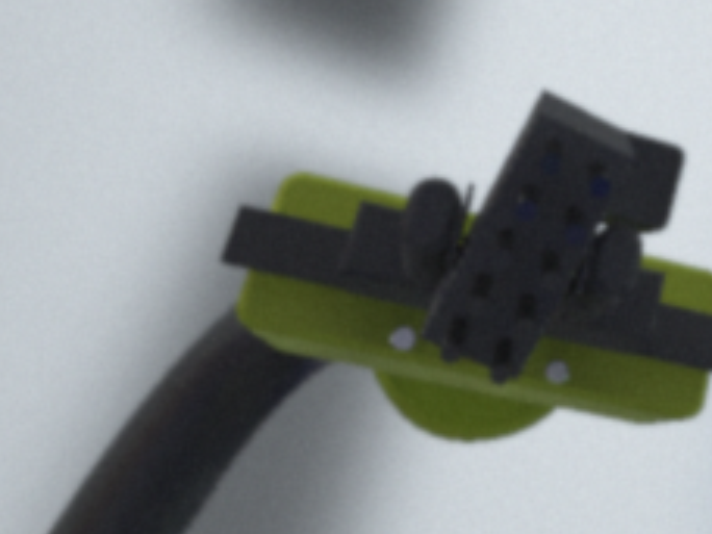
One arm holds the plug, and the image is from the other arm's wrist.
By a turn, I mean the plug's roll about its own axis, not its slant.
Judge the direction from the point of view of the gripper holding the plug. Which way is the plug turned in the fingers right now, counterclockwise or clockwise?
counterclockwise
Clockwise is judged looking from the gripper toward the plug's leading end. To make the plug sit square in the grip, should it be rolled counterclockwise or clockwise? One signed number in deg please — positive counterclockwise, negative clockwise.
-12
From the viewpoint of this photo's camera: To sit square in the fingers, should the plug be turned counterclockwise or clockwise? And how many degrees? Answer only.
counterclockwise, 12°
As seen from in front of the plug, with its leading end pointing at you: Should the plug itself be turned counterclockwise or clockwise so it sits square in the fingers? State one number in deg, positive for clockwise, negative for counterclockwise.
-12
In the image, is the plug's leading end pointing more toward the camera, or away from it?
toward
